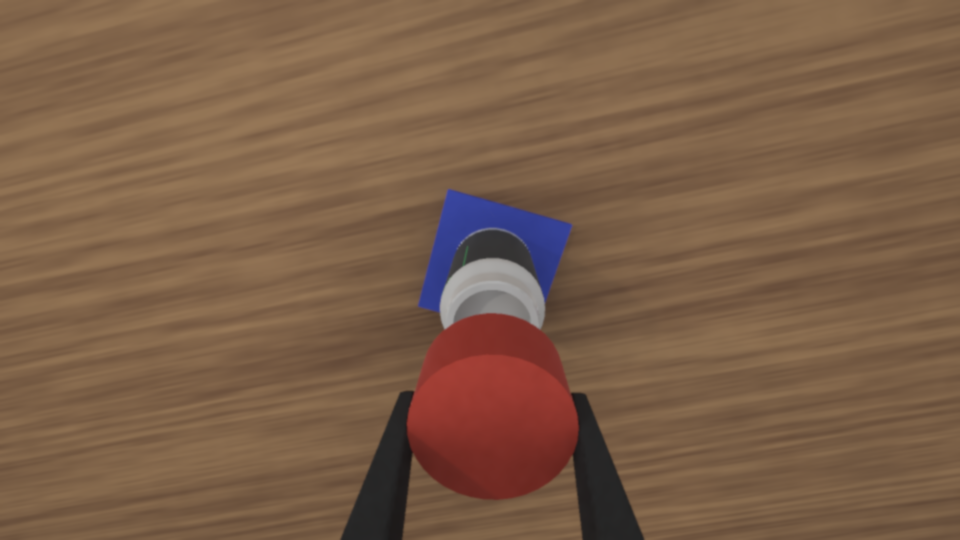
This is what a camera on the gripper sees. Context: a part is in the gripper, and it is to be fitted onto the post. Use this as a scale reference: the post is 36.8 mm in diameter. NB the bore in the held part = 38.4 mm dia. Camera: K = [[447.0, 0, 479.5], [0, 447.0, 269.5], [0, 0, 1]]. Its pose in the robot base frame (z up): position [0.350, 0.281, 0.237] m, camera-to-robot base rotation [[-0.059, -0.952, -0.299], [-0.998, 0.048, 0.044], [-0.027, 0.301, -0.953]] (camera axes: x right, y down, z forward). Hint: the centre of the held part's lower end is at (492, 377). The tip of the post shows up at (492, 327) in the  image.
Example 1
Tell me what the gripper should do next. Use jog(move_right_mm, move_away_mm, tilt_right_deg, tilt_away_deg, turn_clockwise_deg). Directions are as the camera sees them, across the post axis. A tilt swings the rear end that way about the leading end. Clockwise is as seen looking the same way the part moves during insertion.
jog(-0.1, -0.1, 0, 0, 0)
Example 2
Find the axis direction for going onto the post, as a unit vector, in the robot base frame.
[0.00, 0.00, -1.00]
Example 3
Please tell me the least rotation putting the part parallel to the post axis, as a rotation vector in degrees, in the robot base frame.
[0, 0, 0]
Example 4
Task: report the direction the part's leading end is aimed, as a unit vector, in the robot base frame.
[0.00, 0.00, -1.00]
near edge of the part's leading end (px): (492, 312)
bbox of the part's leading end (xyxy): [422, 313, 562, 436]
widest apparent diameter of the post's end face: 92 px
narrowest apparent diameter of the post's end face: 84 px
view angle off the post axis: 24.8 degrees
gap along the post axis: 36.1 mm
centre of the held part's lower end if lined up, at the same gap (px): (492, 377)
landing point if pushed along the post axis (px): (492, 327)
